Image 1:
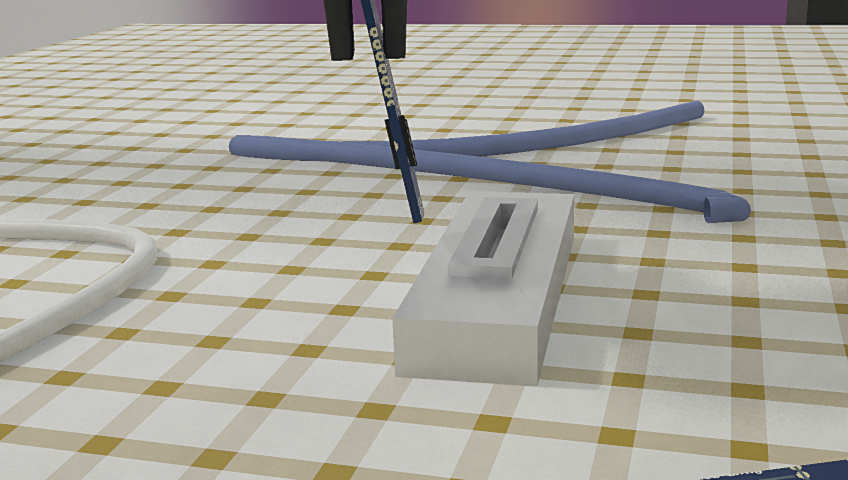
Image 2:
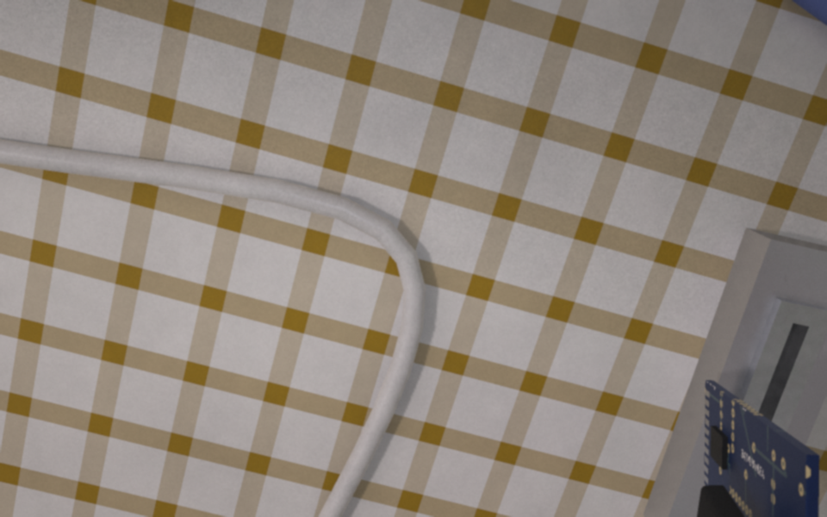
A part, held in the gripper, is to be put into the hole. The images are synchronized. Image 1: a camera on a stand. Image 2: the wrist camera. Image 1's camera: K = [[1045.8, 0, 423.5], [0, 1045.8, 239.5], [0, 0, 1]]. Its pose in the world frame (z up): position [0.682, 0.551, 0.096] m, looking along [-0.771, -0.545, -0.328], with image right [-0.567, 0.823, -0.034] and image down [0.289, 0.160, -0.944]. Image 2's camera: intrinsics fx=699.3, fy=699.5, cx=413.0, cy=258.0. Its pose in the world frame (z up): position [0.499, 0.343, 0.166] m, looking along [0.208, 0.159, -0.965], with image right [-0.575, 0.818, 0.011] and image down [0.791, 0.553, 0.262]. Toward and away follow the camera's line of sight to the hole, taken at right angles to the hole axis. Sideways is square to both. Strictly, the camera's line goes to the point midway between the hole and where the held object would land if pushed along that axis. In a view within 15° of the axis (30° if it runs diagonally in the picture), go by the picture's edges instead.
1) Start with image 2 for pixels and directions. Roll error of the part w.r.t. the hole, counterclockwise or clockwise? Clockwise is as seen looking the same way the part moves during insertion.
counterclockwise
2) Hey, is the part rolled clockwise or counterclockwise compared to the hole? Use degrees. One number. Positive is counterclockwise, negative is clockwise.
13
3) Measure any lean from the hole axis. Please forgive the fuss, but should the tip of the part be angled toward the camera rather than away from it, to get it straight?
Yes
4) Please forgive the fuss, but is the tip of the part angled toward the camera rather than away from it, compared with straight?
No
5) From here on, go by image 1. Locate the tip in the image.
(419, 218)
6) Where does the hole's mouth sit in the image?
(496, 228)
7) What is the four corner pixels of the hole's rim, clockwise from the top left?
(500, 203), (516, 203), (492, 258), (473, 257)
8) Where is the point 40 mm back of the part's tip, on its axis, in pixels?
(371, 12)
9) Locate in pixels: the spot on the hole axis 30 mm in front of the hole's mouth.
(495, 81)
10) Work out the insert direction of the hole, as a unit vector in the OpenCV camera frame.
[0.03, 0.94, 0.33]
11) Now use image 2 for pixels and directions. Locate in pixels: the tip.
(708, 456)
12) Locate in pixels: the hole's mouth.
(772, 397)
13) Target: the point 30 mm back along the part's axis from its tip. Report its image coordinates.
(748, 504)
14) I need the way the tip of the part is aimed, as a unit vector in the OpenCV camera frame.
[0.18, 0.00, 0.98]
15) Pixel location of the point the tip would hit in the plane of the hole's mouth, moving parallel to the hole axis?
(696, 441)
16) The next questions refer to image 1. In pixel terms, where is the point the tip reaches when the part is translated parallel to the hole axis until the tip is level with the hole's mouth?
(420, 248)
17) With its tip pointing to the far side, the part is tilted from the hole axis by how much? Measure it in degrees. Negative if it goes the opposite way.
-15
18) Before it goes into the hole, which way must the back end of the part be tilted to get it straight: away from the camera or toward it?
The back end must be tilted 15° toward the camera.
